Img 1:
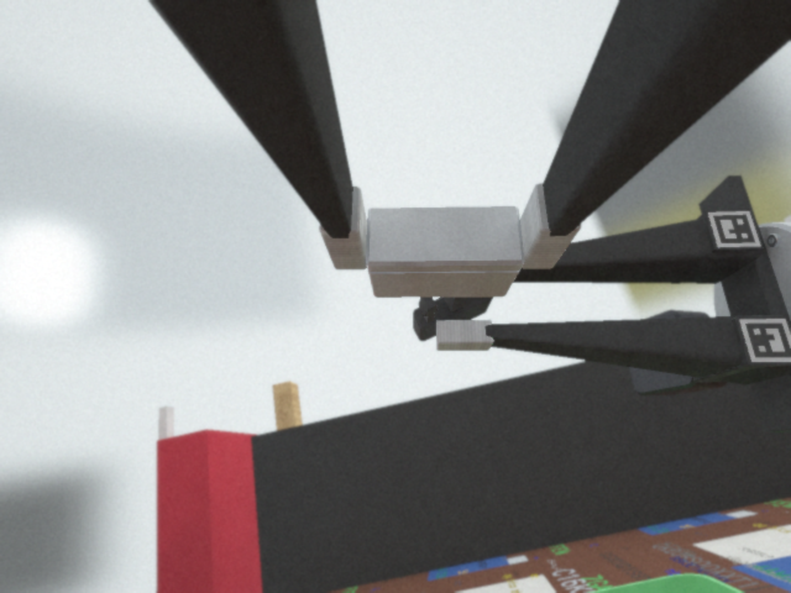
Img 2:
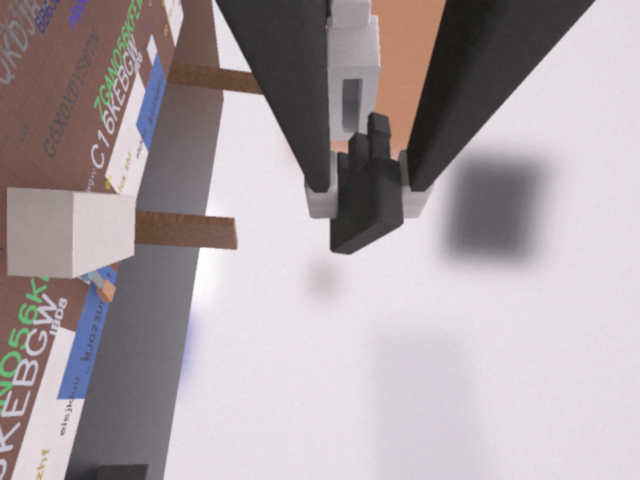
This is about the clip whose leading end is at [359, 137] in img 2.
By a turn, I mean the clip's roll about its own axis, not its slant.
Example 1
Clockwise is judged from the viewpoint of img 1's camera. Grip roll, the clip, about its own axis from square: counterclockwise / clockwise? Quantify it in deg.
25.5° counterclockwise
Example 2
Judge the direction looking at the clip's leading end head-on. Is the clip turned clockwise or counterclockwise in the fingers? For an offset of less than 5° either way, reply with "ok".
Counterclockwise
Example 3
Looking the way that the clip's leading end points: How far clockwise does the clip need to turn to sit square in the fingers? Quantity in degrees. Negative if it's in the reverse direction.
-25.5
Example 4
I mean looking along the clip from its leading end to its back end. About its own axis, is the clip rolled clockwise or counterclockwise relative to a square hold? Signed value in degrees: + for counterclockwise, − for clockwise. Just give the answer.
+25.5
